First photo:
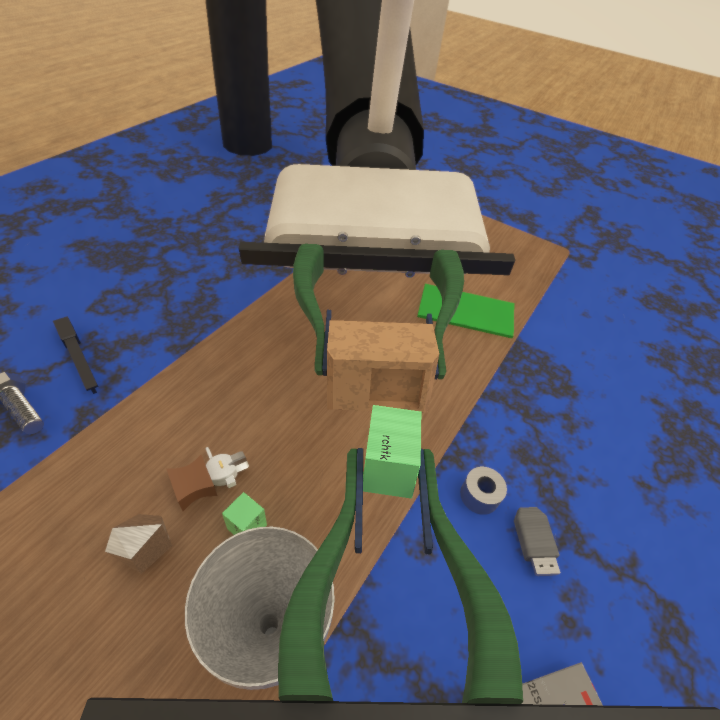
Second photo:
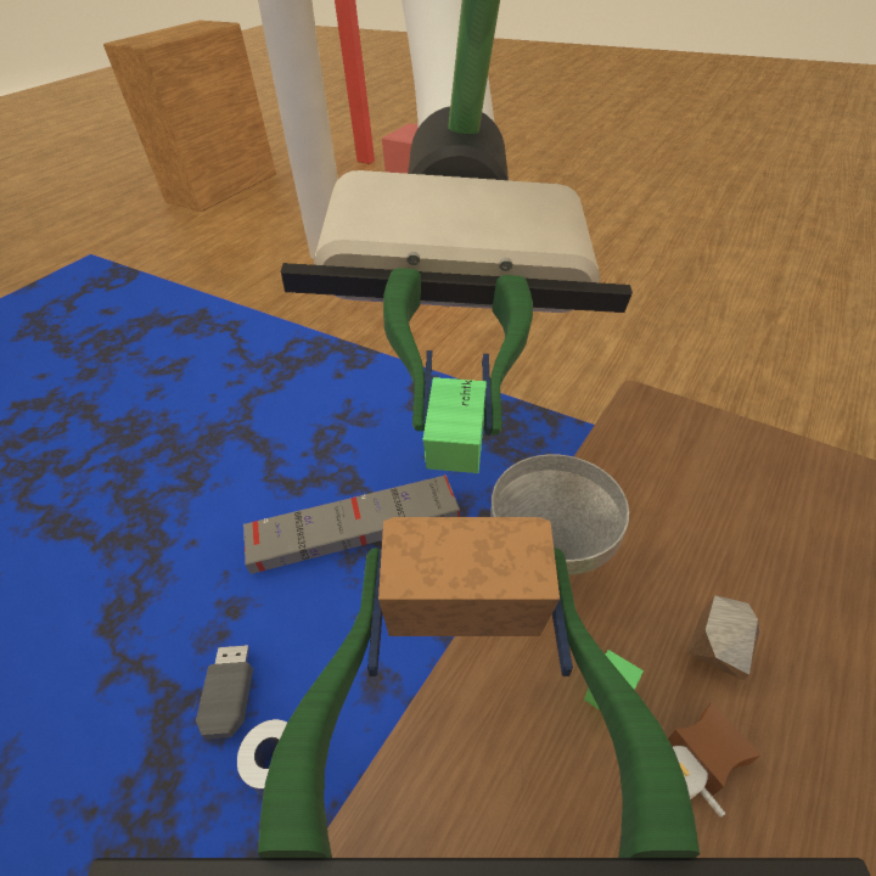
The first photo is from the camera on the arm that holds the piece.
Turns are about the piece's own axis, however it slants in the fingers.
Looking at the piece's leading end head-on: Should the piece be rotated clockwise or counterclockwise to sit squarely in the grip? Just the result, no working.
Clockwise
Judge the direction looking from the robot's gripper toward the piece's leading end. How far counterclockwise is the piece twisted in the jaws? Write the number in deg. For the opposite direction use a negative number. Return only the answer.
-5
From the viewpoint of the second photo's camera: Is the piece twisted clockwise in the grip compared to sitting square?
No
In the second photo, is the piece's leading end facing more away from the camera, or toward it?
Toward
